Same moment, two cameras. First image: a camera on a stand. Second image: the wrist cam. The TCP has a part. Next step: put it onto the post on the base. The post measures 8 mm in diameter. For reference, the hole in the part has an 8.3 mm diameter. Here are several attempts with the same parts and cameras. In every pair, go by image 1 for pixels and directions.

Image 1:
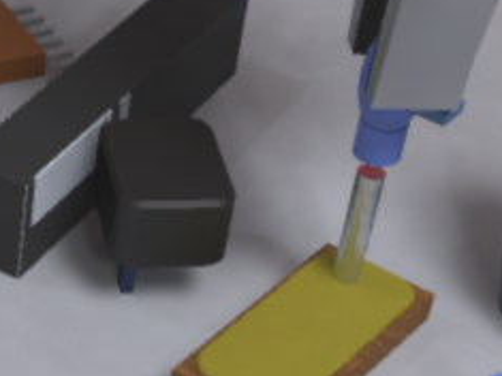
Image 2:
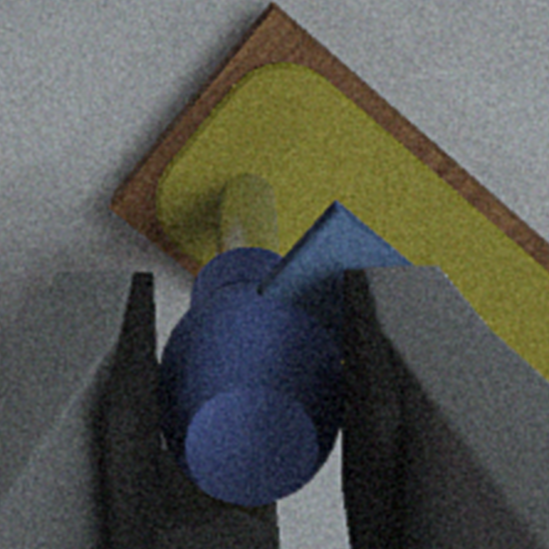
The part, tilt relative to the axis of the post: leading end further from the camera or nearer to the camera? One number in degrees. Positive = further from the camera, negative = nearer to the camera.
0

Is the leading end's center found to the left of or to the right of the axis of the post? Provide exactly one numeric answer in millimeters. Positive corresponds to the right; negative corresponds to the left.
0.1

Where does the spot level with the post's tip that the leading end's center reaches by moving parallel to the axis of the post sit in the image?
[371, 172]

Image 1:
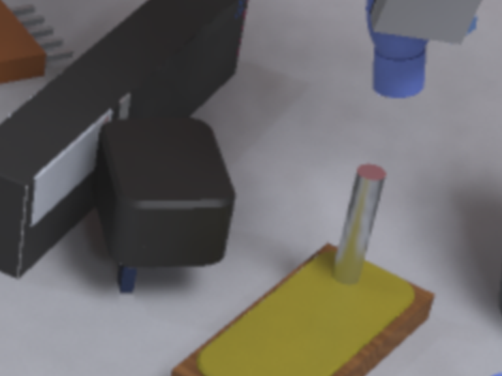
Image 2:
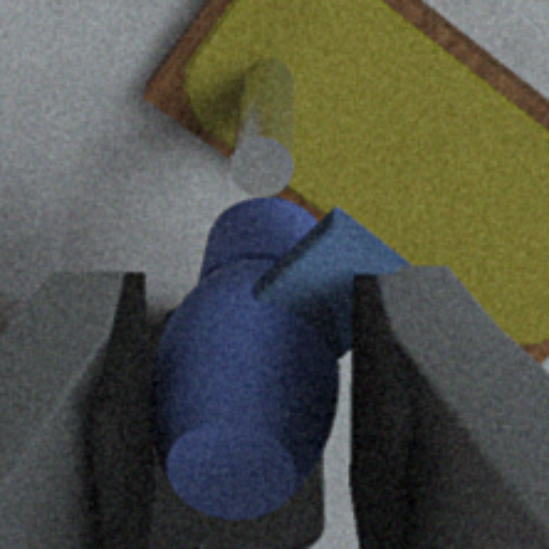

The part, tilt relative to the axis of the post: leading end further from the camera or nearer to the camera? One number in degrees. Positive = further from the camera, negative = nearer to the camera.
-1

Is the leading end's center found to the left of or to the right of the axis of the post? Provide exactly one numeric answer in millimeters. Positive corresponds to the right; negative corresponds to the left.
1.4

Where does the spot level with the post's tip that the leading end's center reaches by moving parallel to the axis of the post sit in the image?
[376, 175]

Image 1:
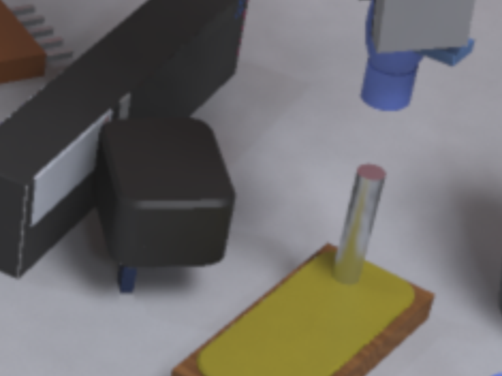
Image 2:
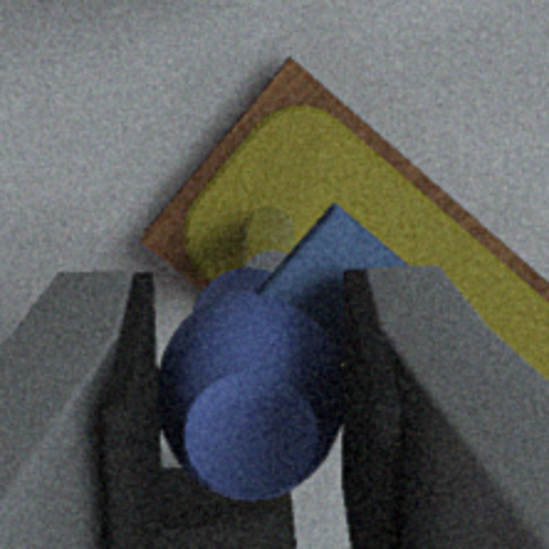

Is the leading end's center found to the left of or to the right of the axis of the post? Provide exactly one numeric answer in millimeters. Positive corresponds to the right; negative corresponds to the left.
-1.2

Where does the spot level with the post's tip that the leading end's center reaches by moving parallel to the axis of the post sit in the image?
[368, 165]

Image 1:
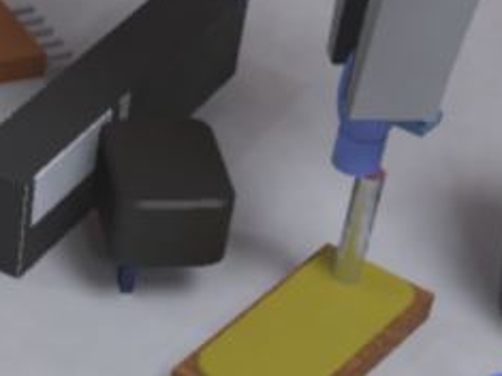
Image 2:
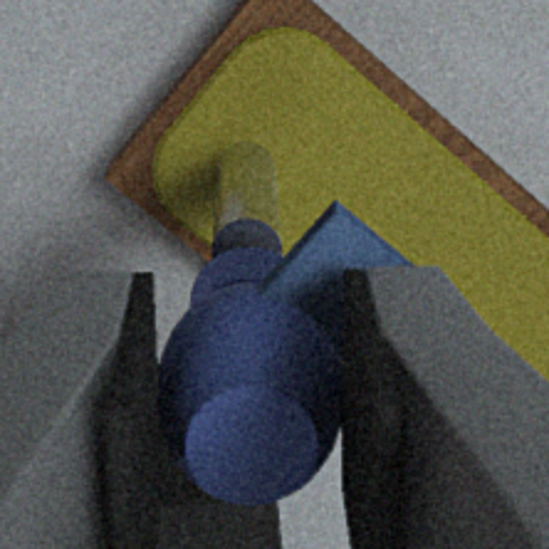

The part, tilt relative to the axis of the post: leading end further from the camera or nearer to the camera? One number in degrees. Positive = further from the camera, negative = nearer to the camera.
0

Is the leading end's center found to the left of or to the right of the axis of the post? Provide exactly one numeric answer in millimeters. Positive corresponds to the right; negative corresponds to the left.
-4.7

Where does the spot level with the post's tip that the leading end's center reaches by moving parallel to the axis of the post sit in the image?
[353, 171]
